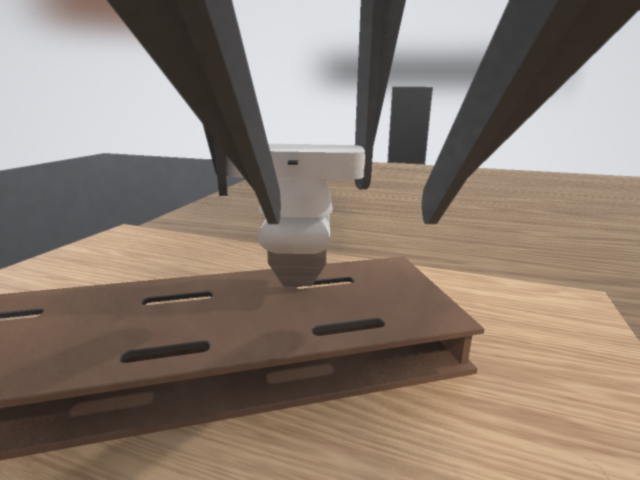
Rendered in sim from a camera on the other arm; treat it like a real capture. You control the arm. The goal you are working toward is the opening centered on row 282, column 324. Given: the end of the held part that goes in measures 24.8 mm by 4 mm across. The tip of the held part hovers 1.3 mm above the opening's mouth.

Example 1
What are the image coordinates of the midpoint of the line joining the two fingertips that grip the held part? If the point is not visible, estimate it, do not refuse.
(295, 191)

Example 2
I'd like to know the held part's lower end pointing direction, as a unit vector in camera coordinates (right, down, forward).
[-0.02, 0.93, 0.37]

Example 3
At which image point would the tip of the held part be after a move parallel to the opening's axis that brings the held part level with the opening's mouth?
(297, 288)

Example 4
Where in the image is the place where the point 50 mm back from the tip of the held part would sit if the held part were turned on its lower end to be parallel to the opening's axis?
(295, 170)

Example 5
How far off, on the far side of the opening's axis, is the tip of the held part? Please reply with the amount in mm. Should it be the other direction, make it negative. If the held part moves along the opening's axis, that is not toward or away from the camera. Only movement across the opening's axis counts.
-5.2

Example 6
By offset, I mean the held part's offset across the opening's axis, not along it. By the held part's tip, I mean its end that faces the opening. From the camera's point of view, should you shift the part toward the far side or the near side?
The far side

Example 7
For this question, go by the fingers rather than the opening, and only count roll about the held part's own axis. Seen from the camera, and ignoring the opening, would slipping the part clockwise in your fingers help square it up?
No

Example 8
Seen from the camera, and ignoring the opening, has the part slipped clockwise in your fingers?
Yes

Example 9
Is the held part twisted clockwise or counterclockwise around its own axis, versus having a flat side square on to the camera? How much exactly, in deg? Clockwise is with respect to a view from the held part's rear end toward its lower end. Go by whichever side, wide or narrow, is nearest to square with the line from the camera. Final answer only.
Clockwise, 4.7 deg

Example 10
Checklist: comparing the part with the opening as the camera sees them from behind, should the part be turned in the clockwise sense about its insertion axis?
No

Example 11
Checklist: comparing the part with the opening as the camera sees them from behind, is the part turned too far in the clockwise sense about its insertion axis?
Yes

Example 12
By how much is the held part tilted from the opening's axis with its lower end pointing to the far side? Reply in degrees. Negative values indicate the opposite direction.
1.1

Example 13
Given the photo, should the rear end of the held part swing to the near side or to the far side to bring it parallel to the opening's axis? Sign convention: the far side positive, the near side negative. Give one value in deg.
1.1

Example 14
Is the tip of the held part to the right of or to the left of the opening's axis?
Left
